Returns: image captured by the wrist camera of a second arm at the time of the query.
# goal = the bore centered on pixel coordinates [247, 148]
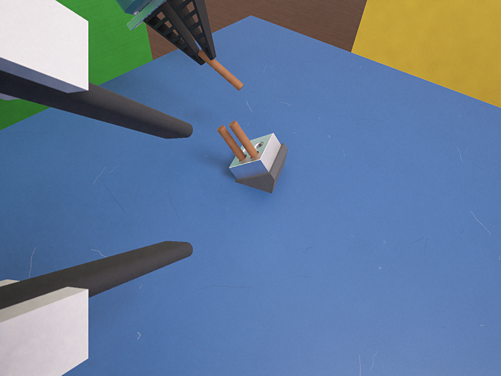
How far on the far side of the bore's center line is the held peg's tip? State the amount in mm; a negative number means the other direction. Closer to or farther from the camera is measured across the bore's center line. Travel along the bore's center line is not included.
24.3
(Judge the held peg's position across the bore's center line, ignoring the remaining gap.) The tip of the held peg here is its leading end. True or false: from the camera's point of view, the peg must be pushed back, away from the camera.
False
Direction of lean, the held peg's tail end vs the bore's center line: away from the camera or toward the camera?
Away
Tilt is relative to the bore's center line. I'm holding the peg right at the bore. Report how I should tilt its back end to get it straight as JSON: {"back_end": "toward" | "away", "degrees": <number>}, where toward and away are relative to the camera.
{"back_end": "toward", "degrees": 19}
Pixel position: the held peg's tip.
(241, 87)
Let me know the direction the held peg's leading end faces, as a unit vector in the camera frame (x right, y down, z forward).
[0.77, 0.62, 0.15]
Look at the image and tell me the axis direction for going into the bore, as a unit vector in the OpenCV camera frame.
[0.52, 0.69, 0.50]
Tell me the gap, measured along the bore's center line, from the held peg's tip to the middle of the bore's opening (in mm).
40.1 mm
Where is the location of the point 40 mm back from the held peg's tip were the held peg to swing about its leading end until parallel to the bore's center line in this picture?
(214, 45)
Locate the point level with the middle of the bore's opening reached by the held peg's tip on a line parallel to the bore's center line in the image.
(264, 124)
